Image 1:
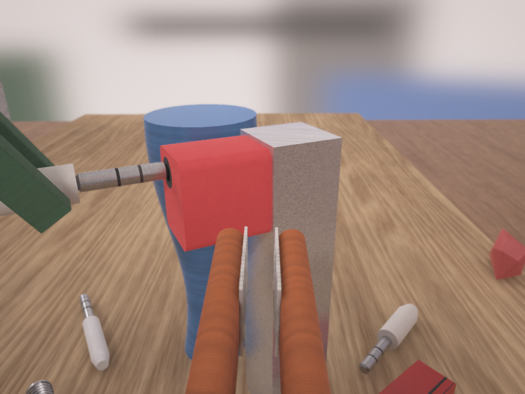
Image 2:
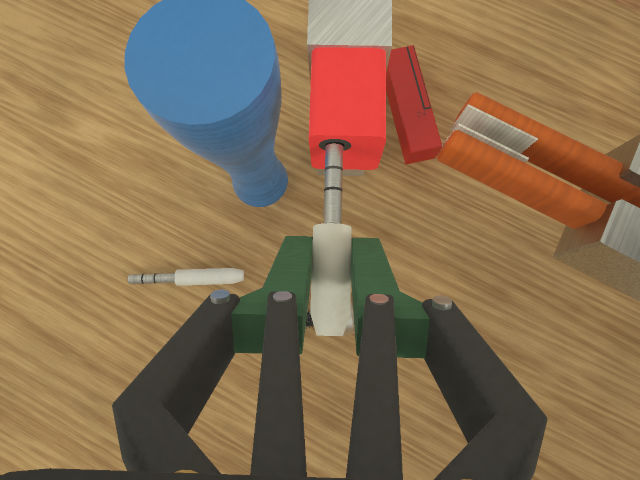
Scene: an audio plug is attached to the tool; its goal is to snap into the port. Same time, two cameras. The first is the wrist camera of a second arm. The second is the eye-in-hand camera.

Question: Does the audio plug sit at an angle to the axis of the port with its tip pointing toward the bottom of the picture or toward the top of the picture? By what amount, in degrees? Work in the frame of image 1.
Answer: 0.0°
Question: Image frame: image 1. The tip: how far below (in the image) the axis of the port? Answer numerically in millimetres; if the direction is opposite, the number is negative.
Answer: -1.0
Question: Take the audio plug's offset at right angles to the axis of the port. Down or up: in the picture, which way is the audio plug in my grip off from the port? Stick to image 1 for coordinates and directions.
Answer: up
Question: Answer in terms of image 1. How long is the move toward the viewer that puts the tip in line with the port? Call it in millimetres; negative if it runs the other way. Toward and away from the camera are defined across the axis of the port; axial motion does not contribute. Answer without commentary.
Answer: -0.1
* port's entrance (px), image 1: (167, 172)
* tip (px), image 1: (166, 169)
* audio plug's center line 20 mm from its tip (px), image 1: (108, 178)
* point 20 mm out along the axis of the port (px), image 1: (109, 181)
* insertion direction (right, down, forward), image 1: [0.90, -0.17, 0.40]
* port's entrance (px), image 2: (335, 145)
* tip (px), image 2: (334, 144)
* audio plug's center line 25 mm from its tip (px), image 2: (332, 213)
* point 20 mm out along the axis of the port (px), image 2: (333, 199)
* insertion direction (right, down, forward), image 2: [0.03, -0.98, 0.20]
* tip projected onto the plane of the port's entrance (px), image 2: (334, 144)
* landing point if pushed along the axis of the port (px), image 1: (167, 169)
